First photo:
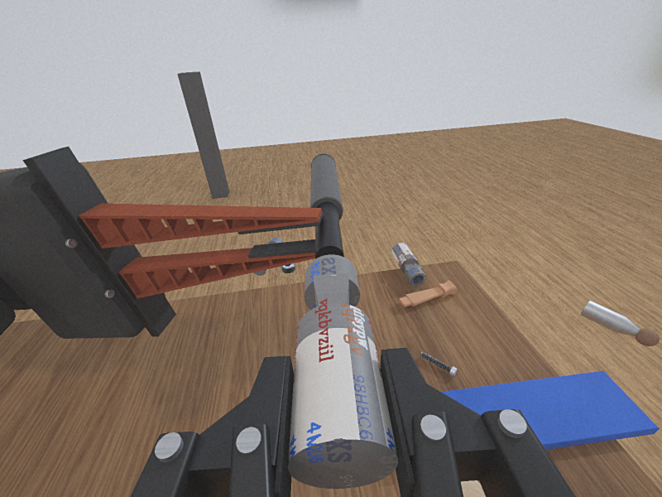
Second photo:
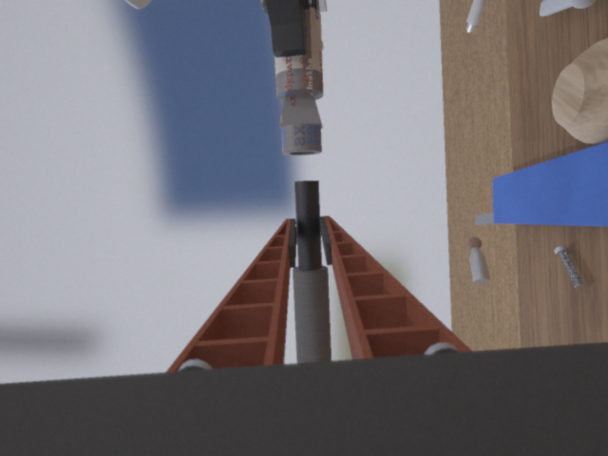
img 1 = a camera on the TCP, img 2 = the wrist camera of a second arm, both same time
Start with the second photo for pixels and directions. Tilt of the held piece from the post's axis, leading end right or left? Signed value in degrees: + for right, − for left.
-0.3
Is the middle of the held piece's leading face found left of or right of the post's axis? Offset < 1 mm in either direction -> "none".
left
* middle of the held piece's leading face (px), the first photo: (330, 275)
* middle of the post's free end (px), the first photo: (329, 258)
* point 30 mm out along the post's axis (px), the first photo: (333, 308)
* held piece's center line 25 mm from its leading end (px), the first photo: (334, 325)
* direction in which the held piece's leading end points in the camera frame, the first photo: [-0.04, -0.55, 0.83]
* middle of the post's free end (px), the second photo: (306, 181)
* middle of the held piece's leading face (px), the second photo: (302, 153)
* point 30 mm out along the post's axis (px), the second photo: (303, 118)
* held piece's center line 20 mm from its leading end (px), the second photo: (300, 111)
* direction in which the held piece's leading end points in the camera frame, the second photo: [0.04, 1.00, 0.08]
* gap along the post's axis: 14 mm
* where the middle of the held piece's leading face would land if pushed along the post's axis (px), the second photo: (303, 181)
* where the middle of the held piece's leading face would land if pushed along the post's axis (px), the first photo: (329, 254)
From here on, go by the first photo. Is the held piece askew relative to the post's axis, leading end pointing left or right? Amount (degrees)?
0.1° right
